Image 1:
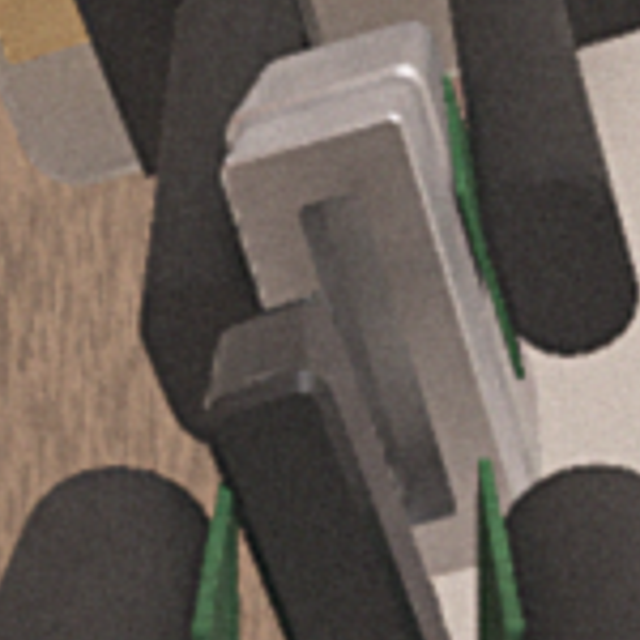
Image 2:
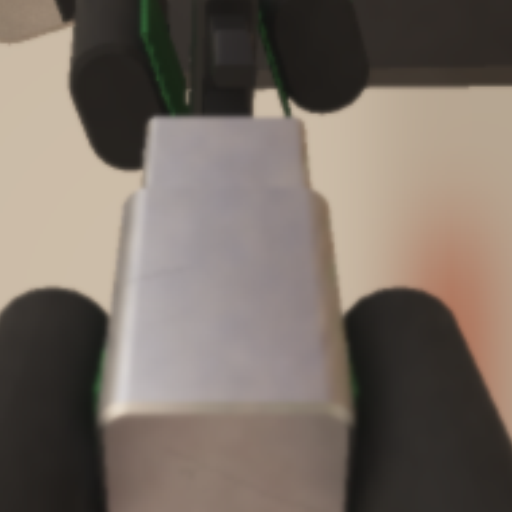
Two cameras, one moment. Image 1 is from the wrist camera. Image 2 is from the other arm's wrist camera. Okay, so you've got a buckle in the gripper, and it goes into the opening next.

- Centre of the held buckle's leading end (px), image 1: (353, 464)
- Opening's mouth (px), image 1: (379, 364)
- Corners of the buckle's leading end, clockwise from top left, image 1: (257, 311), (324, 288), (443, 611), (379, 632)
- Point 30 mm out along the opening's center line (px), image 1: (361, 470)
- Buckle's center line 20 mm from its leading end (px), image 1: (352, 555)
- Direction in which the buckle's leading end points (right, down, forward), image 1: [-0.02, -0.32, 0.95]
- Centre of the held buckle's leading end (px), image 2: (231, 163)
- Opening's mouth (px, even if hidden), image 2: (226, 283)
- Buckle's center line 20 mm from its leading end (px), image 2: (223, 99)
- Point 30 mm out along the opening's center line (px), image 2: (226, 160)
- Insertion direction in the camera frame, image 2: [0.00, 0.56, -0.83]
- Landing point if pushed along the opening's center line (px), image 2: (232, 282)
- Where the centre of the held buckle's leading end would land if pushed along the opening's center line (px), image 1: (371, 364)
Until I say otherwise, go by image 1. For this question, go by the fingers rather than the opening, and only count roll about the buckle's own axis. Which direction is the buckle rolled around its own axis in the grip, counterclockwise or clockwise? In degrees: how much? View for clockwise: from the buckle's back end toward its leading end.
19° counterclockwise
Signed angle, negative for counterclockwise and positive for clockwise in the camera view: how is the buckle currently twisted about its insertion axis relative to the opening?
-2°
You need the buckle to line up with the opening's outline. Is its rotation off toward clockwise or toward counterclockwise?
It's off toward counterclockwise.
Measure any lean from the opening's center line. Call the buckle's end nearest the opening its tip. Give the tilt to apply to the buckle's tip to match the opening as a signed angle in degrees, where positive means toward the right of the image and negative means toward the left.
+3°
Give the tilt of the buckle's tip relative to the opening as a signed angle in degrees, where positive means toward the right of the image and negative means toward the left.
-3°
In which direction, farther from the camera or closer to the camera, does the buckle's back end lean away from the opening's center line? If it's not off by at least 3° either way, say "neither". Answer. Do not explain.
neither
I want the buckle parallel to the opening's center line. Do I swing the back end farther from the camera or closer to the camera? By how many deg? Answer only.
1° farther
